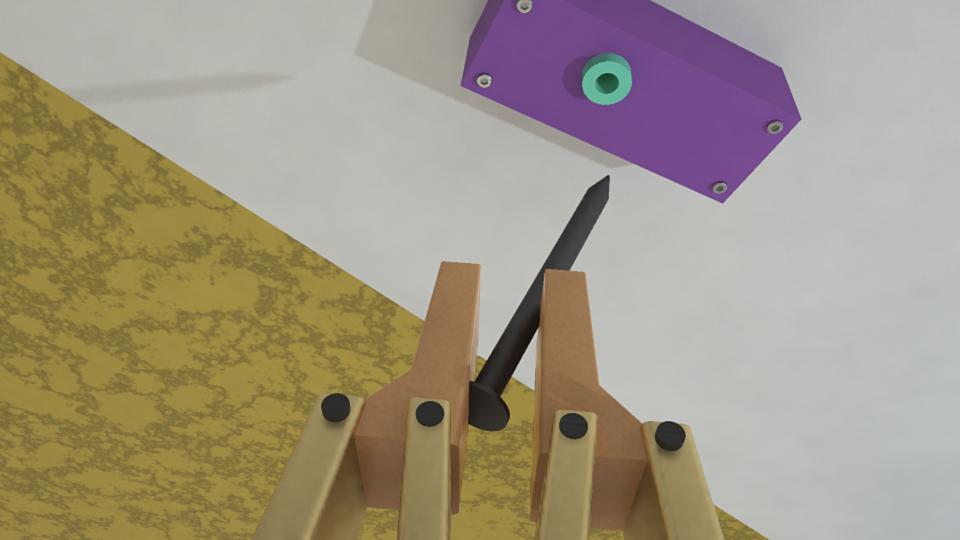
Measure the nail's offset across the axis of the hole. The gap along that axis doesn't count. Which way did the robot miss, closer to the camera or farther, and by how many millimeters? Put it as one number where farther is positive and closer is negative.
+1.3 mm
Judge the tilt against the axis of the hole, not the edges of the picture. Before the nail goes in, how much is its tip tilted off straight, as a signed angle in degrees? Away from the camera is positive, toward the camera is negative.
+5°
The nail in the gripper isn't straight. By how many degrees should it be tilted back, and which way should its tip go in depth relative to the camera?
5°, tip toward the camera
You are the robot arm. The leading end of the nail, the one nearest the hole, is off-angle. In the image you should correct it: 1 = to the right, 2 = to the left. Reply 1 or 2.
2
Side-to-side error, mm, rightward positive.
-1.1 mm
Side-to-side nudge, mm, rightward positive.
1.1 mm
